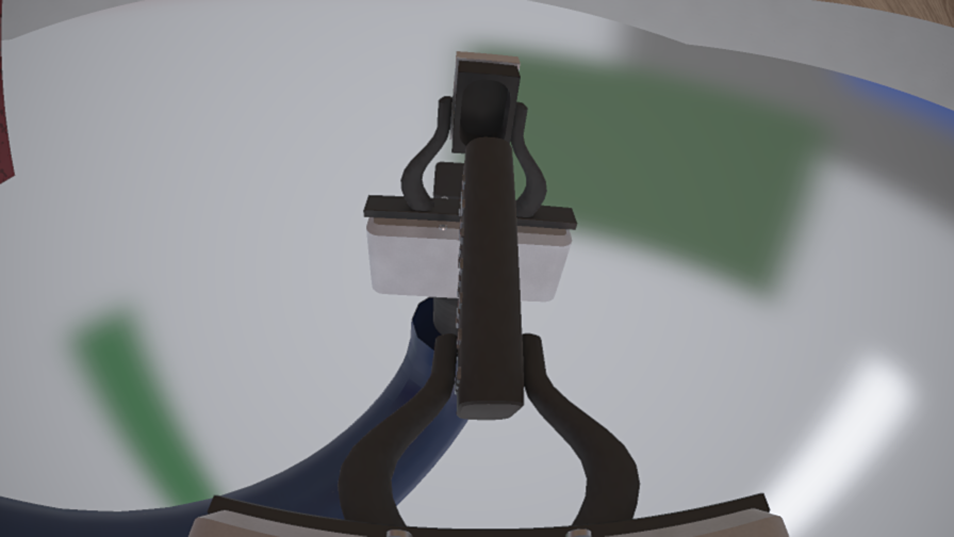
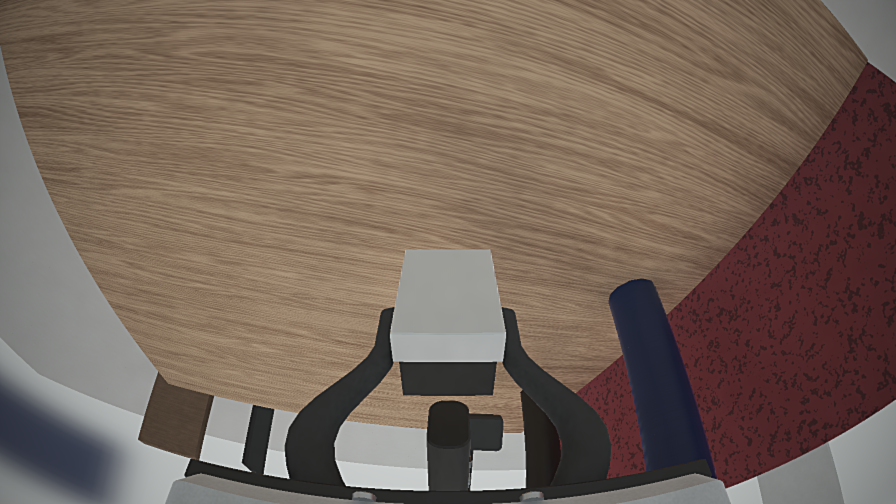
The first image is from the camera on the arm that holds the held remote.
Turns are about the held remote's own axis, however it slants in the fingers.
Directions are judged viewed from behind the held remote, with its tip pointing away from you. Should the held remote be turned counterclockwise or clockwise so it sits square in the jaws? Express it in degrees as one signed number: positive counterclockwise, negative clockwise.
+7

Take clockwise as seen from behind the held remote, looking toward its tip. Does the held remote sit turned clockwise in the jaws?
Yes

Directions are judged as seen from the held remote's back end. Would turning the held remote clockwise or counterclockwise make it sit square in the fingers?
Counterclockwise

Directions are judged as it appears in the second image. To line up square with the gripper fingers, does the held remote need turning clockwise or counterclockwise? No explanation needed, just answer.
Clockwise
